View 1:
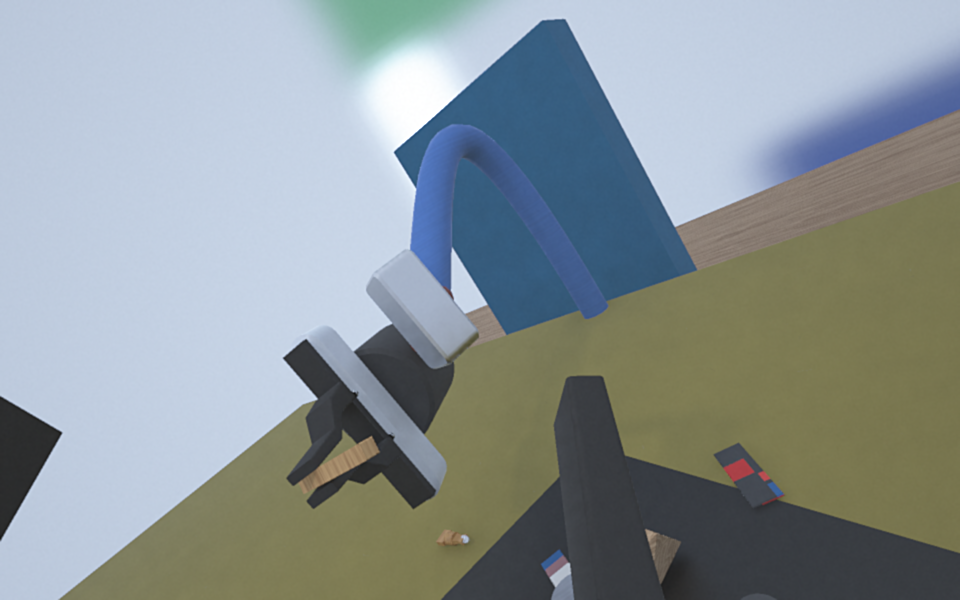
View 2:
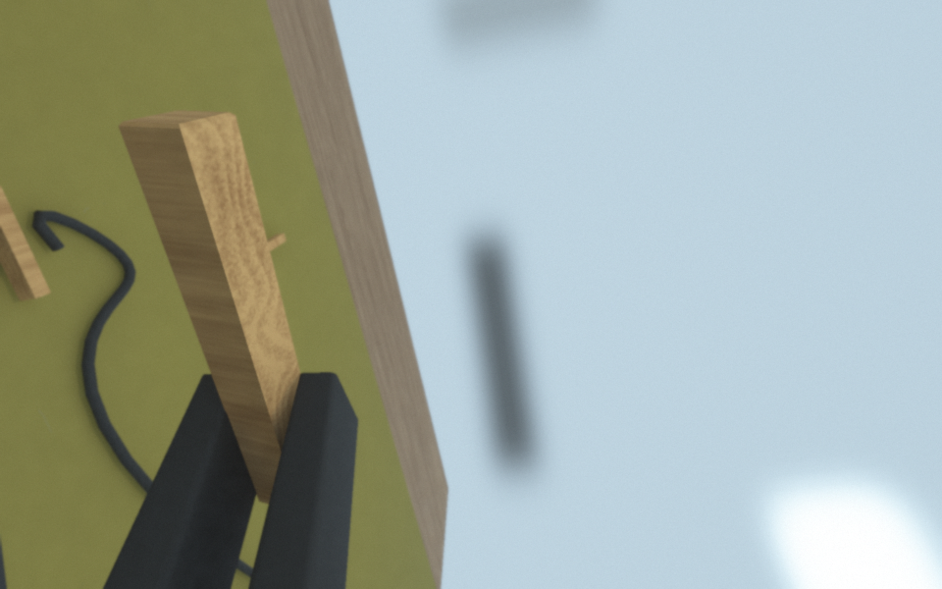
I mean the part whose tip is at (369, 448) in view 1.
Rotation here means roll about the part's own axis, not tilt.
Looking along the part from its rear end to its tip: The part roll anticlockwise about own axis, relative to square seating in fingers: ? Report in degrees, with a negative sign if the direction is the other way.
16
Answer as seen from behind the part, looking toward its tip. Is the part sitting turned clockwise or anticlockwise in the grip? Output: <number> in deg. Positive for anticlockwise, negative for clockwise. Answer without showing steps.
16
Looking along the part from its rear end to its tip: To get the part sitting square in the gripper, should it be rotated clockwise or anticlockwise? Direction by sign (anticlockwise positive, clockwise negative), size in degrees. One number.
-16
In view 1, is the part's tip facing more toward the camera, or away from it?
toward
